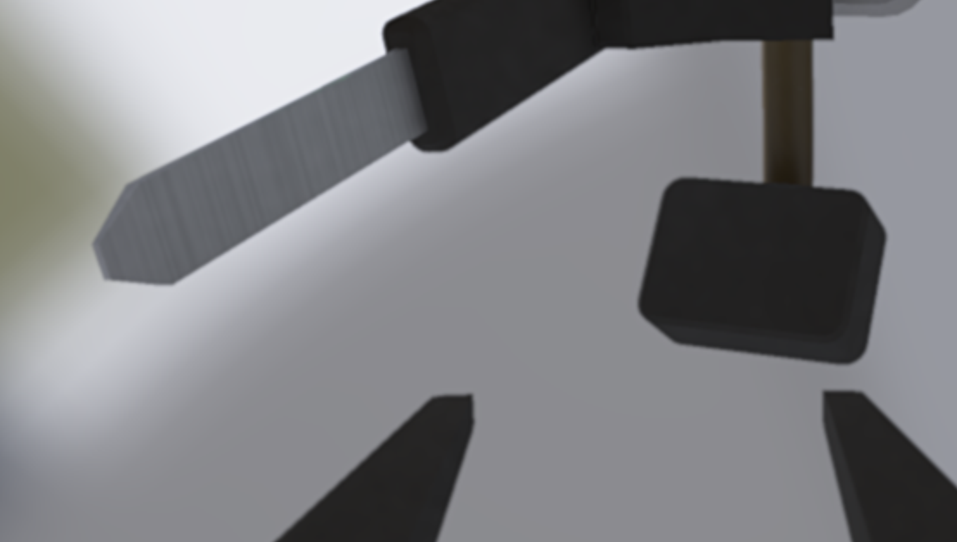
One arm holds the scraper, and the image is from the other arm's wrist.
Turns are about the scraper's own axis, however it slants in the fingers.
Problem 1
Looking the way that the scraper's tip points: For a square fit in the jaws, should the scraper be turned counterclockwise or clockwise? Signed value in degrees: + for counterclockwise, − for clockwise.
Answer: 7
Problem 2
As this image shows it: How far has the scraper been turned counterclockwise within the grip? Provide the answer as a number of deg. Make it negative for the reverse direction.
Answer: 7
